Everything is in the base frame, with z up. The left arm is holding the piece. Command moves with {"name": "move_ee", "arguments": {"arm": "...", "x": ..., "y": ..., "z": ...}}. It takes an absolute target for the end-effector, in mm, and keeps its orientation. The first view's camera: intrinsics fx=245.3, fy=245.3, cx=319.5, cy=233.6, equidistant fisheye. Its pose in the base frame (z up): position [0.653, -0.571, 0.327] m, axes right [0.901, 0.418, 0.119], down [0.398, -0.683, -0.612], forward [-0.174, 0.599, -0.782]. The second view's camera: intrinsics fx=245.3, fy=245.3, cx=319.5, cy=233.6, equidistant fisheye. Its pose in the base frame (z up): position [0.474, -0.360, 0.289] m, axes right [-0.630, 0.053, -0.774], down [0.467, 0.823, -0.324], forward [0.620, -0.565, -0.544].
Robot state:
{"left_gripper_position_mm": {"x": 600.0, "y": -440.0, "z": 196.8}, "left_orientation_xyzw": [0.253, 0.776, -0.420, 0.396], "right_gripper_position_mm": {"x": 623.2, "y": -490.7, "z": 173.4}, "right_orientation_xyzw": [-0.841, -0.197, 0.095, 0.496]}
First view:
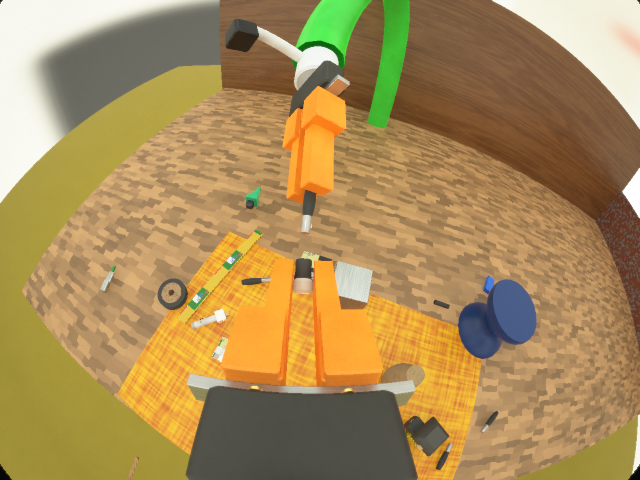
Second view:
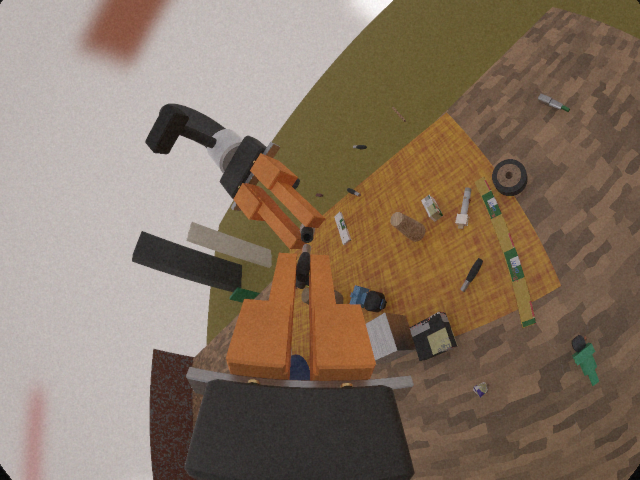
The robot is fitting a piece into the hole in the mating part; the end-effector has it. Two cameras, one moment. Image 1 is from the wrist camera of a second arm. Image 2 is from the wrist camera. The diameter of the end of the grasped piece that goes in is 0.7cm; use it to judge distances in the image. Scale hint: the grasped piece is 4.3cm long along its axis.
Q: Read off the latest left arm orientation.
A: [0.253, 0.776, -0.420, 0.396]
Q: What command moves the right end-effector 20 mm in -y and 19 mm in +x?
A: {"name": "move_ee", "arguments": {"arm": "right", "x": 642.2, "y": -510.7, "z": 173.4}}
